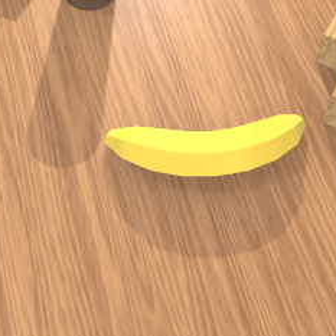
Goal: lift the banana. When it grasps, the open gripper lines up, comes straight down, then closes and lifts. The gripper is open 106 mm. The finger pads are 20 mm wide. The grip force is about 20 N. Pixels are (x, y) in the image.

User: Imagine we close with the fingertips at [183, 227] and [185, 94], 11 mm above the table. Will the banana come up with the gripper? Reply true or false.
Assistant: true
